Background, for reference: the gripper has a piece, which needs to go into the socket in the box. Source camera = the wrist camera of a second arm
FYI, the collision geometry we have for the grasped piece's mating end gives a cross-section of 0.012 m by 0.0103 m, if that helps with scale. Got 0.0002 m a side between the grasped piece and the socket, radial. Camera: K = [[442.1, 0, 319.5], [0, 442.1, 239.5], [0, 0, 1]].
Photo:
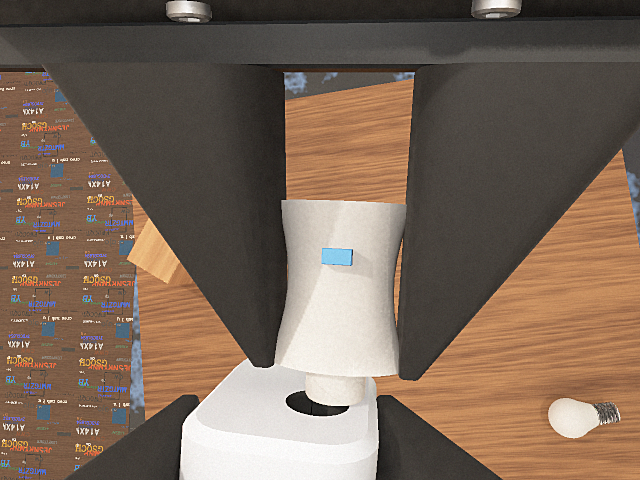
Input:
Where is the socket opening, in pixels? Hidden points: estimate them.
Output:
(317, 402)
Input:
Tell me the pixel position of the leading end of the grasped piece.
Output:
(335, 394)
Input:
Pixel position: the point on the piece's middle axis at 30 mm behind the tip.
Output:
(343, 220)
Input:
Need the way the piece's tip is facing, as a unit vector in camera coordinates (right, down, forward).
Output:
[-0.05, 1.00, 0.02]
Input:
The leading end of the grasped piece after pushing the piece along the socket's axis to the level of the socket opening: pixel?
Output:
(334, 396)
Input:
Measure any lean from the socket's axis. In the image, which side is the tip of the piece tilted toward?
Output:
Right
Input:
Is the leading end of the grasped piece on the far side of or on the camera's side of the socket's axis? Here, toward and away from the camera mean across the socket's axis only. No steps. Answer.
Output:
far side
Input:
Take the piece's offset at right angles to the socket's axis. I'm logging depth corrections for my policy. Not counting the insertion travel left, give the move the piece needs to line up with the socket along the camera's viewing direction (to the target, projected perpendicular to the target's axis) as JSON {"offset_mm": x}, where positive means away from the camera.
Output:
{"offset_mm": -3.2}
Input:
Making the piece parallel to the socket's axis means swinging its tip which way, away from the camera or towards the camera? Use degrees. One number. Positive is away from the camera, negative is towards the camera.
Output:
0
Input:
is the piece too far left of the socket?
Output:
no
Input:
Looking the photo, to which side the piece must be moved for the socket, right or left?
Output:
Left
